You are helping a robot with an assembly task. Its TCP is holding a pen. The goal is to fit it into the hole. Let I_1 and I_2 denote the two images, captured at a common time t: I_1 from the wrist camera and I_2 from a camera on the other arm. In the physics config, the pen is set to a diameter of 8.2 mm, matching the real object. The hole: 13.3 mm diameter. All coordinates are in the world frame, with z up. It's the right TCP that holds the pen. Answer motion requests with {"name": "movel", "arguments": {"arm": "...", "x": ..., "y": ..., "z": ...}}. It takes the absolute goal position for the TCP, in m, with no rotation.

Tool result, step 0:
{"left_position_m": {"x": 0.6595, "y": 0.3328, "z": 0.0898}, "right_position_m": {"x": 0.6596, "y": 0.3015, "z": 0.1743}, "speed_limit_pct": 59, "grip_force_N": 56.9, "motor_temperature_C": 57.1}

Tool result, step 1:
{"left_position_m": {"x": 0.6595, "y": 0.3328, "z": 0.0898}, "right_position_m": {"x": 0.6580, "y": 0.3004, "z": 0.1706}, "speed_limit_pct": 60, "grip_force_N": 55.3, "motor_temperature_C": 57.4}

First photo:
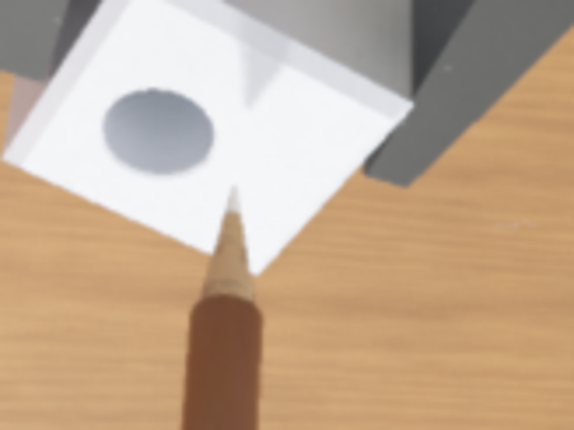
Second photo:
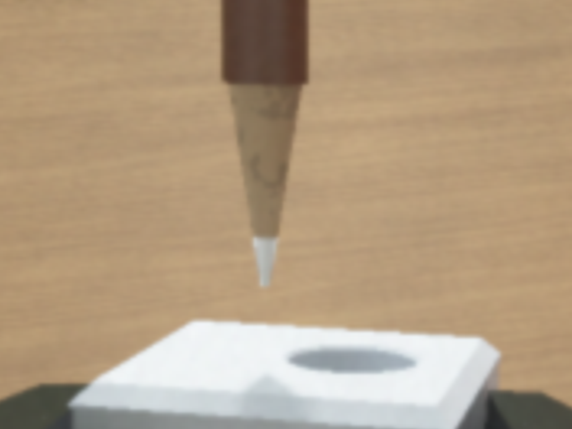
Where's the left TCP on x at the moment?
0.6595
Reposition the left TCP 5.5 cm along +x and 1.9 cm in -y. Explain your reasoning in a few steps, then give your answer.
Now at {"x": 0.6595, "y": 0.3328, "z": 0.0898}
Move by {"x": 0.0550, "y": -0.0190, "z": 0.0000}
x: 0.6595 + 0.0550 = 0.7145
y: 0.3328 - 0.0190 = 0.3138
z: 0.0898 + 0.0000 = 0.0898
So: {"name": "movel", "arguments": {"arm": "left", "x": 0.7145, "y": 0.3138, "z": 0.0898}}
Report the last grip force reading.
55.3 N
